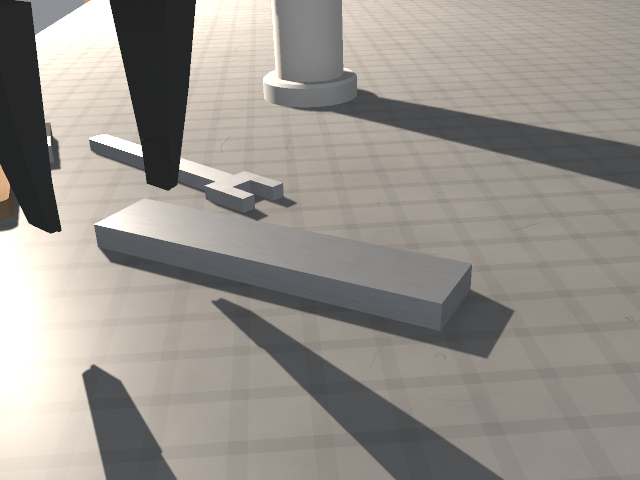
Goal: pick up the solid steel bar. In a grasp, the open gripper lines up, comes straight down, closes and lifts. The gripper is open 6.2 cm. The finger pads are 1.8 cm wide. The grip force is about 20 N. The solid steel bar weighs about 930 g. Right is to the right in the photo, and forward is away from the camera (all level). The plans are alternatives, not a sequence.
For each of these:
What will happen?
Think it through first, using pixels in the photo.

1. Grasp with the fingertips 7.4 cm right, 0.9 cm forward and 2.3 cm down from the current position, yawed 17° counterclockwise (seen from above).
Open fingertips: (231, 260) and (287, 213)
Their height above the table: 1.6 cm
Way in: clear.
Between the pads: nothing. They close 0.2 cm short of it.
Answer: The fingers miss it, and close on air.

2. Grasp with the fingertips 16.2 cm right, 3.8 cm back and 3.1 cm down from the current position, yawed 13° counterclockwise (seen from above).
Open fingertips: (420, 320) and (464, 261)
Their height above the table: 0.8 cm
Way in: clear.
The fingers overlap it by 0.5 cm from their tips.
Width at the pads: 4.1 cm
Once gripped, the pads press on it head-on.
Weight: about 930 g
Center of mass: (269, 254), 9.5 cm horizontally from the middle of where it's gripped
That's more twist than the pads can resist.
Answer: It swings in the fingers, since they grip too far from its center of mass.

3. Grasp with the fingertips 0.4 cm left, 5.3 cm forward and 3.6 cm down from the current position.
Open fingertips: (87, 247) and (175, 211)
Their height above the table: 0.3 cm
Way in: clear.
The fingers overlap it by 1.1 cm from their tips.
Width at the pads: 4.4 cm
Once gripped, the pads press on it about 5° from head-on.
Weight: about 930 g
Center of mass: (269, 254), 9.6 cm horizontally from the middle of where it's gripped
That's more twist than the pads can resist.
Answer: It swings in the fingers, since they grip too far from its center of mass.

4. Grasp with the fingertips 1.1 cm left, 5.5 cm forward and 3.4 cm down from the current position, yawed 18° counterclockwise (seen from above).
Open fingertips: (88, 246) and (152, 204)
Their height above the table: 0.5 cm
Way in: clear.
The fingers overlap it by 0.9 cm from their tips.
Width at the pads: 4.2 cm
Once gripped, the pads press on it head-on.
Weight: about 930 g
Center of mass: (269, 254), 9.9 cm horizontally from the middle of where it's gripped
That's more twist than the pads can resist.
Answer: It swings in the fingers, since they grip too far from its center of mass.

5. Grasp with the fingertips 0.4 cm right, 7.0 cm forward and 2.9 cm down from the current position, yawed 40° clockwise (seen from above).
Open fingertips: (99, 210) and (204, 200)
Their height above the table: 1.0 cm
Way in: clear.
The fingers overlap it by 0.4 cm from their tips.
They meet a corner or a slope.
That's too steep for friction to hold.
Answer: It slips out as the fingers close.

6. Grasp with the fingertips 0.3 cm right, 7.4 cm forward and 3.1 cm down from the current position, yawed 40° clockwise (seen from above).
Open fingertips: (99, 211) and (204, 201)
Their height above the table: 0.8 cm
Way in: clear.
The fingers overlap it by 0.6 cm from their tips.
They meet a corner or a slope.
That's too steep for friction to hold.
Answer: It slips out as the fingers close.
